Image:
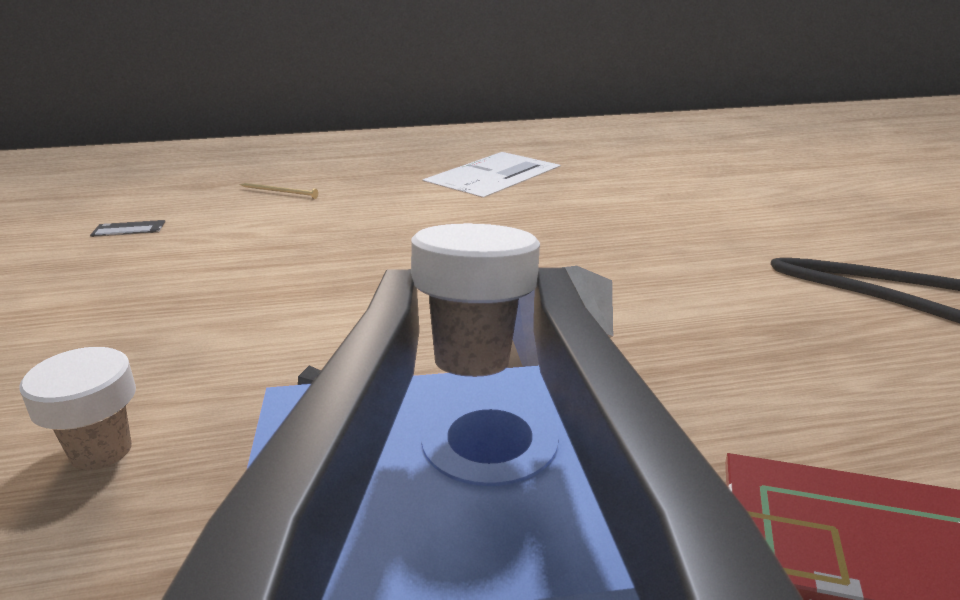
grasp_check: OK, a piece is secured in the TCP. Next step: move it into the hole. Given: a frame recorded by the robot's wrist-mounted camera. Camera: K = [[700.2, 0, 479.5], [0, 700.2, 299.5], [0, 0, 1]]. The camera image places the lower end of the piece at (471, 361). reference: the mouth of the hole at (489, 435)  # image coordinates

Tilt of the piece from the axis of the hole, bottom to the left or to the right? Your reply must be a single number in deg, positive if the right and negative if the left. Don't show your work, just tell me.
-2.4
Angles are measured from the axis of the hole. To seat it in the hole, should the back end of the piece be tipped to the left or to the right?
left
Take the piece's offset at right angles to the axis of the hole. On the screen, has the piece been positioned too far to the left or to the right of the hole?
It has been positioned too far to the left.
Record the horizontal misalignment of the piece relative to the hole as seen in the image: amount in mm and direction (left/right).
4 mm left
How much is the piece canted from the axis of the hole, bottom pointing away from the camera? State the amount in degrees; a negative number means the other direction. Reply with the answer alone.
-9.6
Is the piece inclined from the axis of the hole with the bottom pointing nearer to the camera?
yes
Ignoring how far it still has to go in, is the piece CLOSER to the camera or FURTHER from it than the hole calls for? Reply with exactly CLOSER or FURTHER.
FURTHER
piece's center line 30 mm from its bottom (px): (475, 242)
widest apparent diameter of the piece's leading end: 74 px
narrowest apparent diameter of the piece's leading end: 29 px
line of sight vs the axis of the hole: 51.3°
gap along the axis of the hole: 20 mm
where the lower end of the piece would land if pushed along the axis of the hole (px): (472, 426)
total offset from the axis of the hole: 6 mm
